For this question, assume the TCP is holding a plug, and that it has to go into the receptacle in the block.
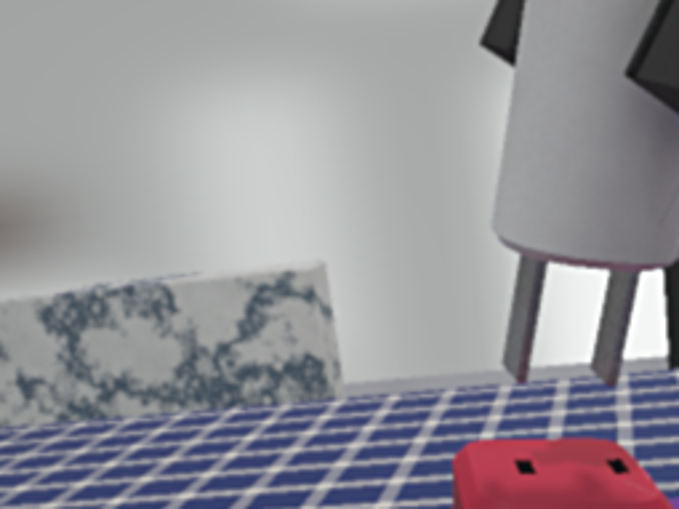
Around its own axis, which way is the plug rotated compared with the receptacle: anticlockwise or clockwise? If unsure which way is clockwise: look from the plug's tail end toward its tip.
Anticlockwise
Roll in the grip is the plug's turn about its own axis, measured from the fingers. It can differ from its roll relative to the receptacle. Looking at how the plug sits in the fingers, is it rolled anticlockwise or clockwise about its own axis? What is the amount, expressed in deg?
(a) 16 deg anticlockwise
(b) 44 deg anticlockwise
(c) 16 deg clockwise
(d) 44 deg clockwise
c
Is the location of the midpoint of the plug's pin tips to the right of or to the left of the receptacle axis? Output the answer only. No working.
Left
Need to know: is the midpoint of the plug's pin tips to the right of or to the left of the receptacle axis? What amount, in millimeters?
2 mm left
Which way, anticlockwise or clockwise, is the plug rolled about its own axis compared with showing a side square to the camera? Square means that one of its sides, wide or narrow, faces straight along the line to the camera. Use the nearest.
Anticlockwise
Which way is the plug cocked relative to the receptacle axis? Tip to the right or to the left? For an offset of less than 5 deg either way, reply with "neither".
Left
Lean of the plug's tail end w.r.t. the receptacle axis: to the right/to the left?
Right
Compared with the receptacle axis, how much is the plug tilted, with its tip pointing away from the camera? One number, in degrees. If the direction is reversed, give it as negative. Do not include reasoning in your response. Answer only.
6
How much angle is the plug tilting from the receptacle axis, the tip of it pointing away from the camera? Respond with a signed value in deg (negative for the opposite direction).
6
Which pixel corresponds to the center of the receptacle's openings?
(571, 466)
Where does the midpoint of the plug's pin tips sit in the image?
(558, 377)
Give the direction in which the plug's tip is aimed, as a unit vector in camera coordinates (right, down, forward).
[-0.13, 0.90, 0.41]
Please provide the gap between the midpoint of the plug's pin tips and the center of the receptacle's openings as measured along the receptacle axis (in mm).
12
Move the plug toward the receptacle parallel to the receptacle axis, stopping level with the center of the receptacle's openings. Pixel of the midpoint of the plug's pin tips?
(555, 466)
